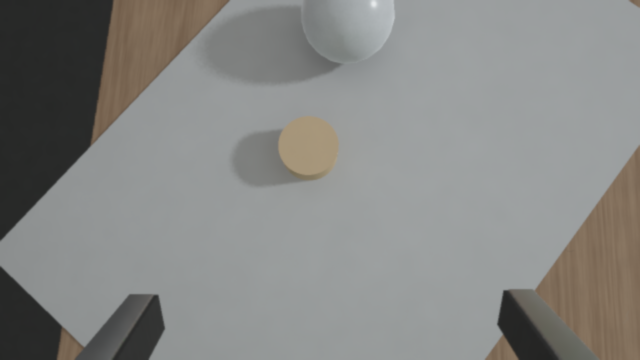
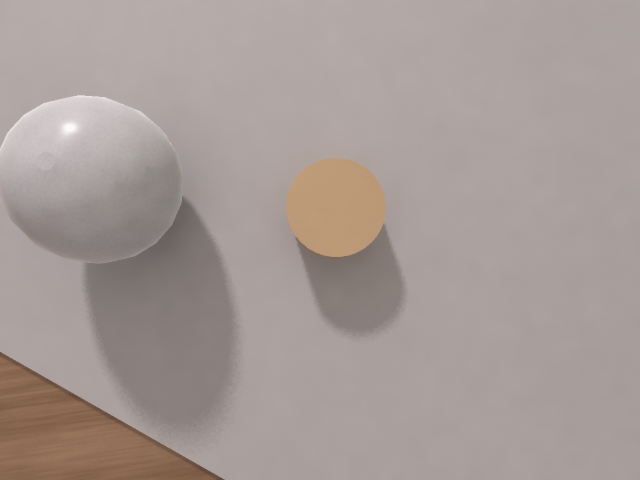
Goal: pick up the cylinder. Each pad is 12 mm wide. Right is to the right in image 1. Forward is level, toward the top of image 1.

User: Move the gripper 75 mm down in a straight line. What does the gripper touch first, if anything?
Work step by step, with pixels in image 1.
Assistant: Path of the gripper's tip: (330, 309) to (327, 283)
Height above the table: 155 mm to 79 mm
Nothing is in the way.
Answer: Nothing
